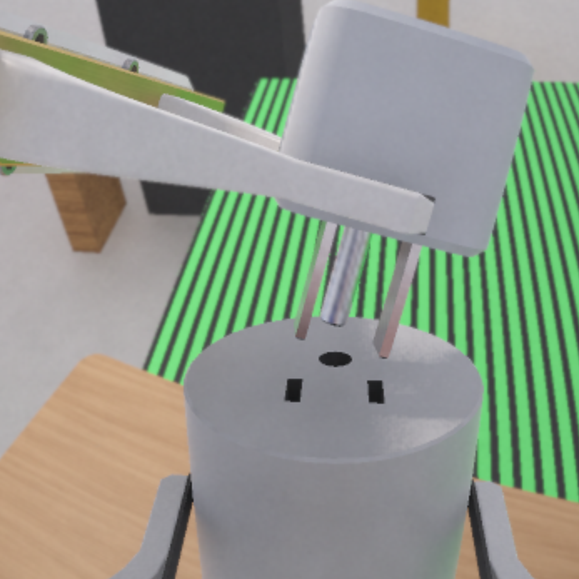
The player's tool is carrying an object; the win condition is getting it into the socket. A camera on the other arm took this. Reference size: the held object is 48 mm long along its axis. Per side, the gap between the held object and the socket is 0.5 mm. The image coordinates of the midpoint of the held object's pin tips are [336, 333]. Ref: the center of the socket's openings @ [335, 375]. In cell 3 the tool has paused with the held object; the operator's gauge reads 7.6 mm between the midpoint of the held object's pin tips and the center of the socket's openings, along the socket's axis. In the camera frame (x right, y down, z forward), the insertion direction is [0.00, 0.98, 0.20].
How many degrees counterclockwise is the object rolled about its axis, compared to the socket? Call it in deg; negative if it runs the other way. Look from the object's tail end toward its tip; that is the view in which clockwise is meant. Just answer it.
+5
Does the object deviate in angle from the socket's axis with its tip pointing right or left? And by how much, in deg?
Left, 14 degrees
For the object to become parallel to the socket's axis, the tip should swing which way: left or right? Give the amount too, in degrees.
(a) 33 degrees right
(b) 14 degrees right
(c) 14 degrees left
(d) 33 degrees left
b
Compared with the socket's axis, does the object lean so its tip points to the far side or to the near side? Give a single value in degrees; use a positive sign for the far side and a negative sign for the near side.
-9
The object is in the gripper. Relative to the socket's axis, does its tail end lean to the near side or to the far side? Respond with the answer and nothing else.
Far side
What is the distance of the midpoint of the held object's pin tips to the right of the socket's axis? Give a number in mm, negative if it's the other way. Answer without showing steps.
0.0
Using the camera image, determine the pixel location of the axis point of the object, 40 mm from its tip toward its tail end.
[404, 85]
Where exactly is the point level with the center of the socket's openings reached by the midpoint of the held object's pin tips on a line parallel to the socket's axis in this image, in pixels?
[335, 375]
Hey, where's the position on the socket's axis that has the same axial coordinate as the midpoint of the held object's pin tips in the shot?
[336, 333]
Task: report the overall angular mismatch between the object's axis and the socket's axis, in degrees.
17 degrees
